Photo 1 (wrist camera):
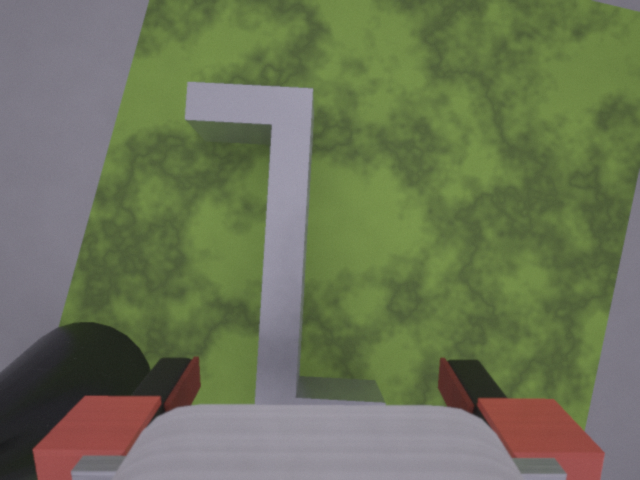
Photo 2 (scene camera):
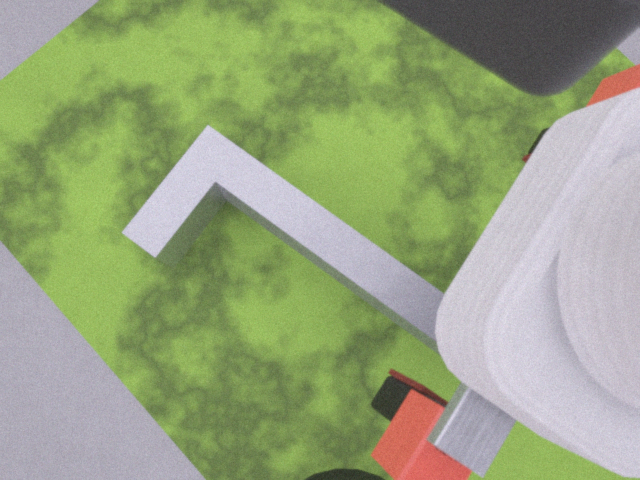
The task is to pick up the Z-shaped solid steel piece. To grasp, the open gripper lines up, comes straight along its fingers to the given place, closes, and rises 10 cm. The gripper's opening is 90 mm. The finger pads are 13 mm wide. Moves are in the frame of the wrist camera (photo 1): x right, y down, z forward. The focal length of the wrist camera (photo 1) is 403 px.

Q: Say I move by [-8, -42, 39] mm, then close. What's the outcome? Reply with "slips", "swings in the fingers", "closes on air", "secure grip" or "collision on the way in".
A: secure grip

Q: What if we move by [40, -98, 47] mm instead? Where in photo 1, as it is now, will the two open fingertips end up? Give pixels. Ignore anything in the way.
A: [308, 142] and [490, 143]

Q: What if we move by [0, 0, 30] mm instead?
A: [220, 349] and [419, 350]

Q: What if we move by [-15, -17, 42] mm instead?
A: [195, 307] and [381, 308]
